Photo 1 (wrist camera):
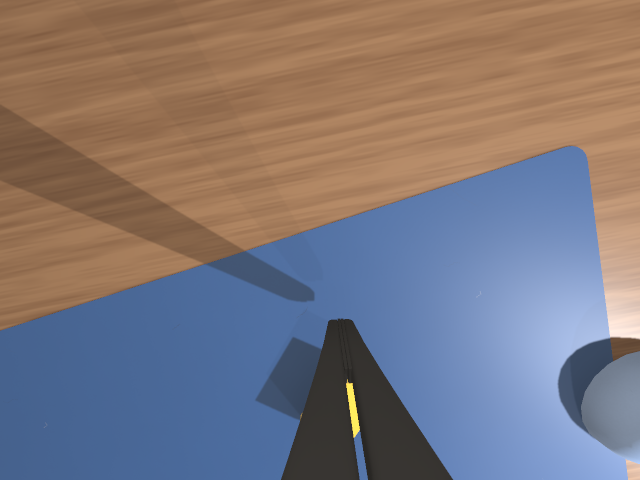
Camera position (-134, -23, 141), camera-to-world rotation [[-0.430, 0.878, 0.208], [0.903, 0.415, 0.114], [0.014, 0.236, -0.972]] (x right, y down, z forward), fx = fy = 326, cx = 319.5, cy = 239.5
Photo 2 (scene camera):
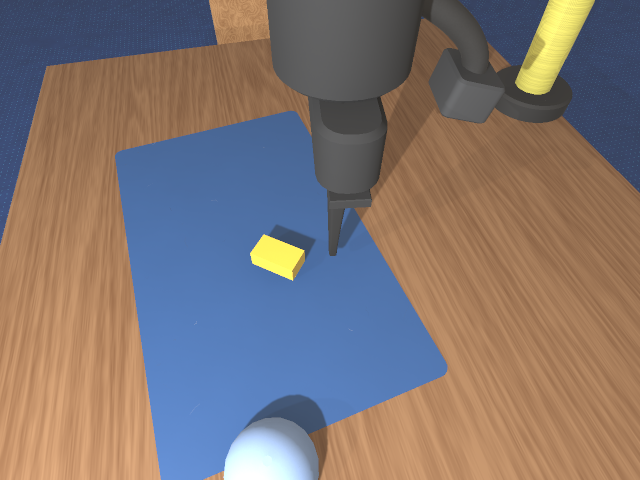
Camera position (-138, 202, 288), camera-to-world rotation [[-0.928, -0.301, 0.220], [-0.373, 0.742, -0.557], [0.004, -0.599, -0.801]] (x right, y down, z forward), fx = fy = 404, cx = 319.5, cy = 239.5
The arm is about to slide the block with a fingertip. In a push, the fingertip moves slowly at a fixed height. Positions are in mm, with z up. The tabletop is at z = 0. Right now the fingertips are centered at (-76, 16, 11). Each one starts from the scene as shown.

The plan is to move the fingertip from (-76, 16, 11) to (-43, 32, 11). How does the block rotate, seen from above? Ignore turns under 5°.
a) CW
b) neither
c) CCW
b

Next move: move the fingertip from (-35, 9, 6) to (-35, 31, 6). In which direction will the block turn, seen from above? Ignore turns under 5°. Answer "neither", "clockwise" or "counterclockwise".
neither
